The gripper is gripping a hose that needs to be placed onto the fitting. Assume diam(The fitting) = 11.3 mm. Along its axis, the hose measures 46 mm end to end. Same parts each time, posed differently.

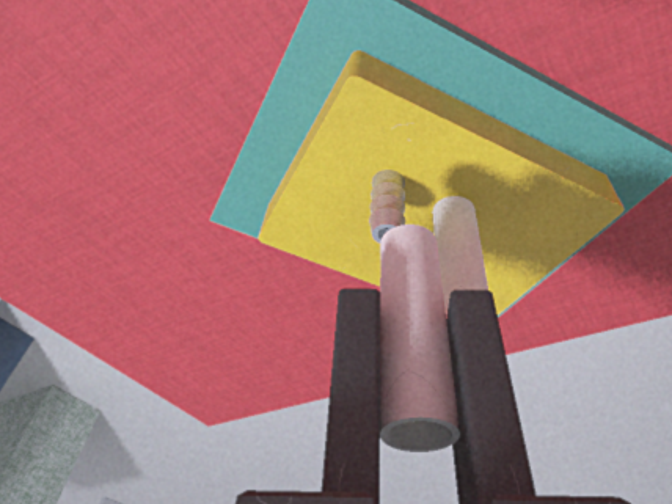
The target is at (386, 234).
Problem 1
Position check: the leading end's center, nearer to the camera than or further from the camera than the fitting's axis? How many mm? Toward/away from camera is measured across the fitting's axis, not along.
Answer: 12.7 mm nearer

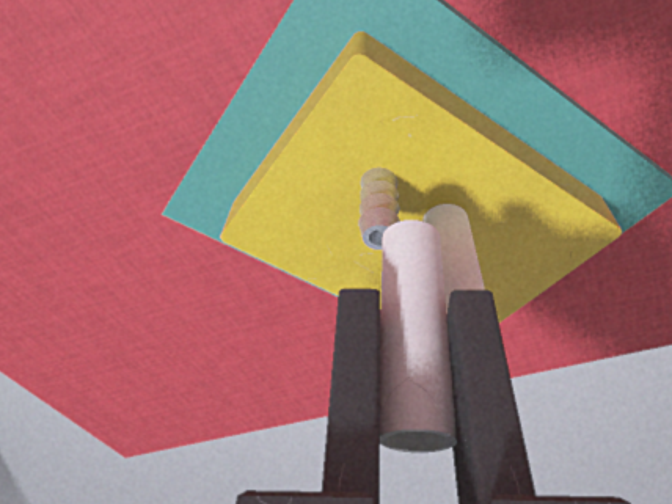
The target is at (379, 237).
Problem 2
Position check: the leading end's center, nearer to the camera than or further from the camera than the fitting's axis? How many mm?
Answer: 2.5 mm nearer

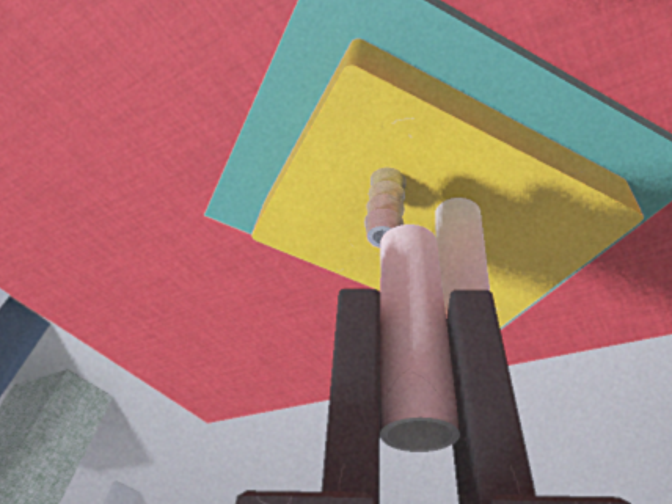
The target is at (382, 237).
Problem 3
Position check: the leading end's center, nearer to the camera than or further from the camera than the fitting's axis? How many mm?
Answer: 5.9 mm nearer

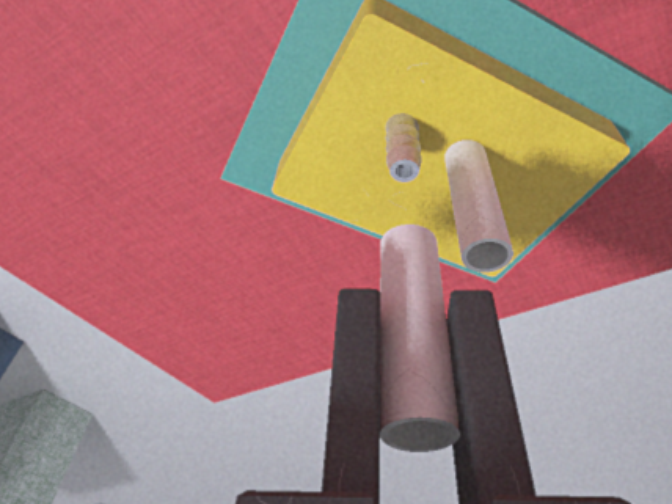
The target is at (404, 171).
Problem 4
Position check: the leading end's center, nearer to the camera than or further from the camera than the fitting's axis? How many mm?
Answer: 0.0 mm
